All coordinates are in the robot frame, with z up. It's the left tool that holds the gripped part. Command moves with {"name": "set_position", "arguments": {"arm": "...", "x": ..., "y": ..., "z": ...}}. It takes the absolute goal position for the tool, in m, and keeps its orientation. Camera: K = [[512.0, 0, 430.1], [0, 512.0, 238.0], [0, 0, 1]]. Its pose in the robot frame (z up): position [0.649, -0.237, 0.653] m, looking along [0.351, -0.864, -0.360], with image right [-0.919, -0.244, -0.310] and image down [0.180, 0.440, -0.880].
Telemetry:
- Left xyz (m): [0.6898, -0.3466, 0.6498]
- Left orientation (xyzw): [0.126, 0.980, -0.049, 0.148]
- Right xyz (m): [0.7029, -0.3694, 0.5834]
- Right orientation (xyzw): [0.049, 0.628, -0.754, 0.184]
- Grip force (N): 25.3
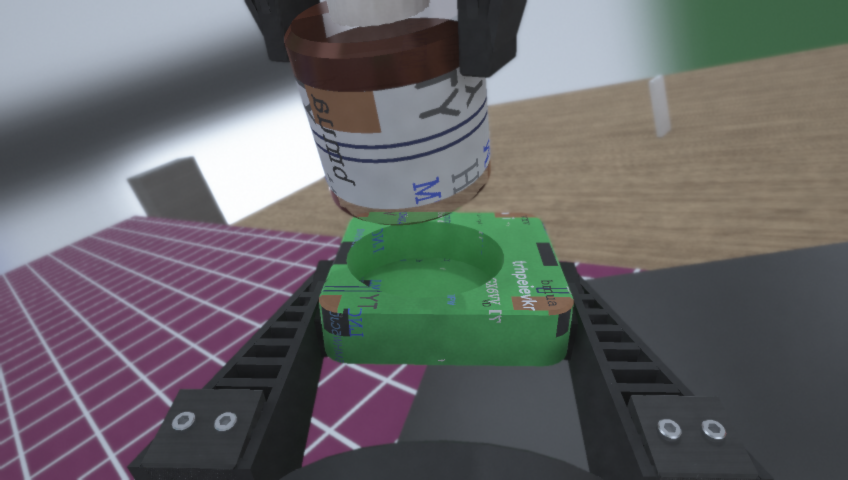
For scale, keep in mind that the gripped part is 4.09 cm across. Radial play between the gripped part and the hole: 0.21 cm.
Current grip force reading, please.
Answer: 25.3 N
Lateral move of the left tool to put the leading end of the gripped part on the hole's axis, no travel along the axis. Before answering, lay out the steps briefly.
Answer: Now at [0.6898, -0.3466, 0.6498]
Move by [-0.0016, -0.0067, -0.0005]
x: 0.6898 - 0.0016 = 0.6882
y: -0.3466 - 0.0067 = -0.3533
z: 0.6498 - 0.0005 = 0.6493
Answer: {"name": "set_position", "arguments": {"arm": "left", "x": 0.6882, "y": -0.3533, "z": 0.6493}}
